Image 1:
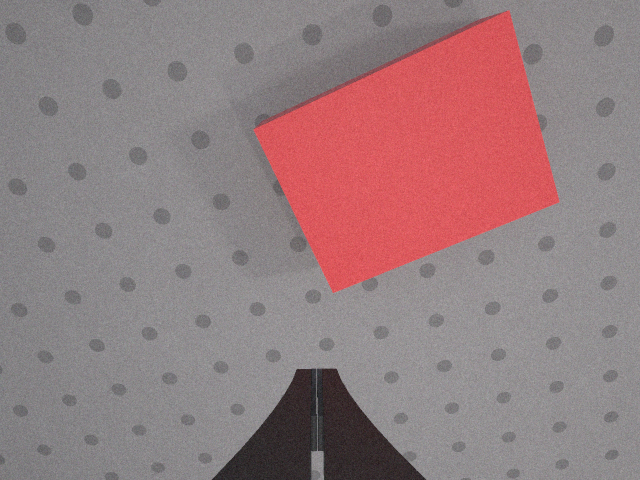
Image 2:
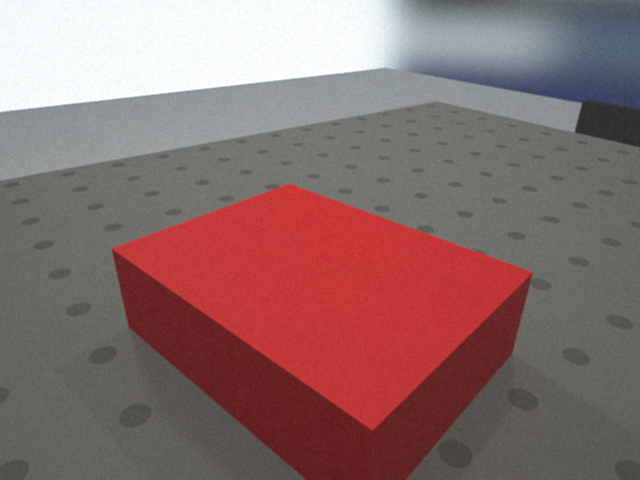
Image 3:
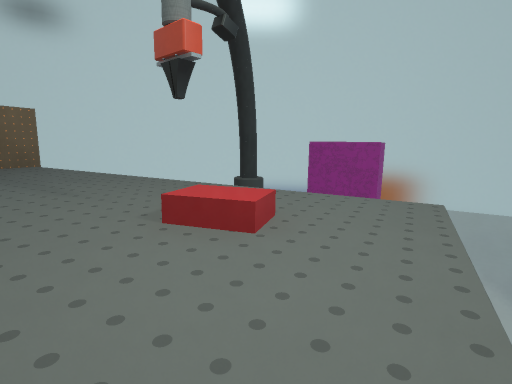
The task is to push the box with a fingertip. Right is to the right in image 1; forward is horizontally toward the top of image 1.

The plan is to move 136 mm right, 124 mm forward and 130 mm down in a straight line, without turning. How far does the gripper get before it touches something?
All the way
